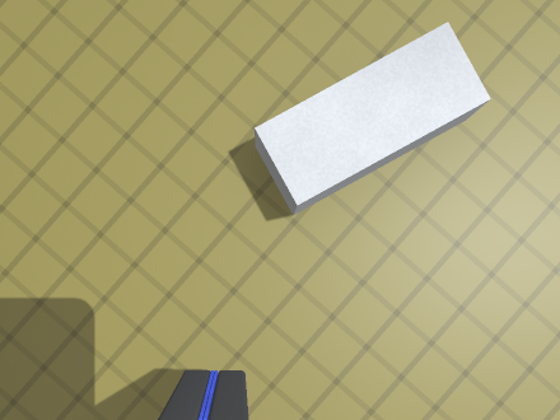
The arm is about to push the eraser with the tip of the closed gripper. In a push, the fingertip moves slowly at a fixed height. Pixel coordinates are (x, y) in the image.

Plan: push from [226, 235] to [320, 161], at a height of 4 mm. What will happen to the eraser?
It slides along with almost no turn.

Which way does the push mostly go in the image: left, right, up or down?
right
